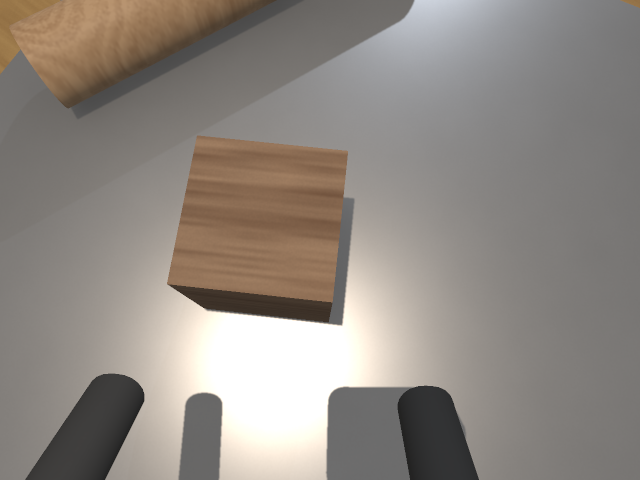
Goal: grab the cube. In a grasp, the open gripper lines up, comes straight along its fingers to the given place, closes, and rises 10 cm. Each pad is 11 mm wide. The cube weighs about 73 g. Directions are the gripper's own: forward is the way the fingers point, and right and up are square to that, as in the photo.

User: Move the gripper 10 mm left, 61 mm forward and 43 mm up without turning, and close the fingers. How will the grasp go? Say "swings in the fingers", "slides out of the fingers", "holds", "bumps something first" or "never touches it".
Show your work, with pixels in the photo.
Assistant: Open fingertips: (166, 139) and (350, 145)
Their height above the table: 59 mm
Way in: clear.
Between the pads: nothing. They close 8 mm short of it.
Answer: never touches it
